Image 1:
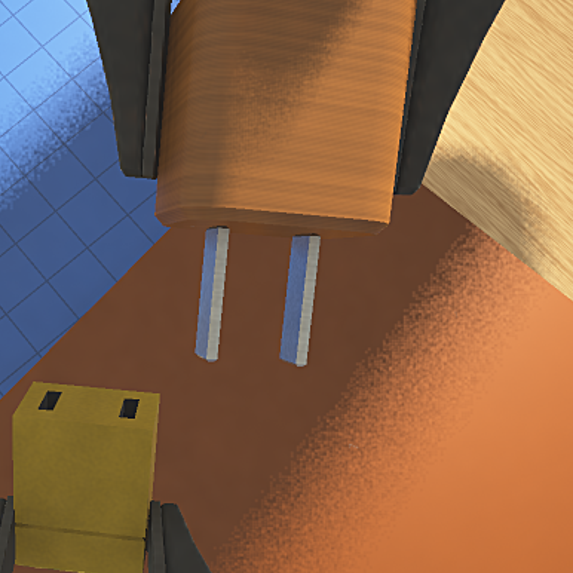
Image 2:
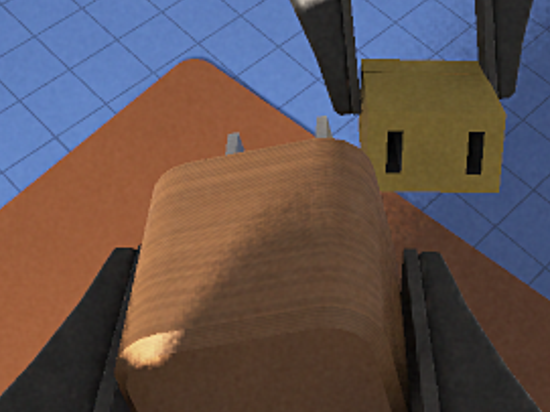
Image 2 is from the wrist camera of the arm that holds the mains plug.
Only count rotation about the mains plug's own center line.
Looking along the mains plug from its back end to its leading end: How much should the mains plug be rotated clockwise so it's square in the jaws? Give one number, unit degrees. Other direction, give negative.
+14
